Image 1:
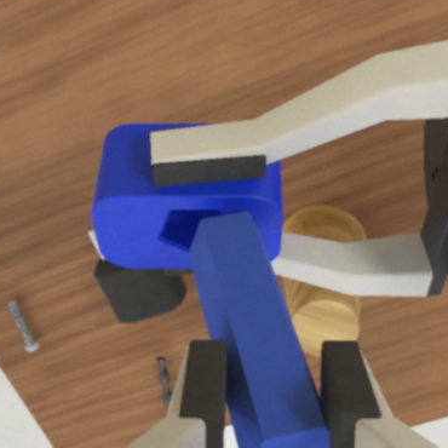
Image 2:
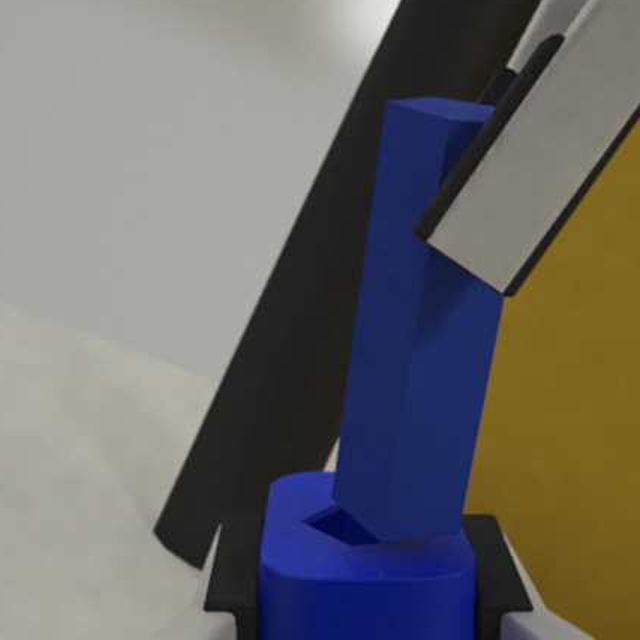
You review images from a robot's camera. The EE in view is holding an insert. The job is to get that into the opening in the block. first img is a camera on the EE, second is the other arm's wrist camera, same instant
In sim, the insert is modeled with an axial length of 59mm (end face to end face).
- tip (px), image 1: x=225, y=238
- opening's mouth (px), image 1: x=197, y=231
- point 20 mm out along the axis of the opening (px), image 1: x=193, y=297
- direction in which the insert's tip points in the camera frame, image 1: [-0.24, -0.62, 0.74]
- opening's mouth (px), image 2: x=370, y=520
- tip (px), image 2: x=398, y=505
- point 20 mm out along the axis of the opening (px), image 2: x=371, y=396
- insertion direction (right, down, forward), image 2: [0.00, 1.00, 0.09]
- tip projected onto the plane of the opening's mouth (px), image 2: x=398, y=538
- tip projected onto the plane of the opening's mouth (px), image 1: x=226, y=222
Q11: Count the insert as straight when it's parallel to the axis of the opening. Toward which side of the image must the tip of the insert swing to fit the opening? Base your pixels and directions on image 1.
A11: Right
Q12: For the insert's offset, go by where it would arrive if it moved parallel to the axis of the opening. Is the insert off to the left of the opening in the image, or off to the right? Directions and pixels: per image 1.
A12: It's off to the right.
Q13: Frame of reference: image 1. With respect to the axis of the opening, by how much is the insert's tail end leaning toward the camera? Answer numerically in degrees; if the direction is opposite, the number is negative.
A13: 7.5
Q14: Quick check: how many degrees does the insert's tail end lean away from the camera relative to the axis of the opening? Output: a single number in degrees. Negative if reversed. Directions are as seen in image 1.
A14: -7.5
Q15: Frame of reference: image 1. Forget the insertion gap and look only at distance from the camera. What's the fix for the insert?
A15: Move it away from the camera.
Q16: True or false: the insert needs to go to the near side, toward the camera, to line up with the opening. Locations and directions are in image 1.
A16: False
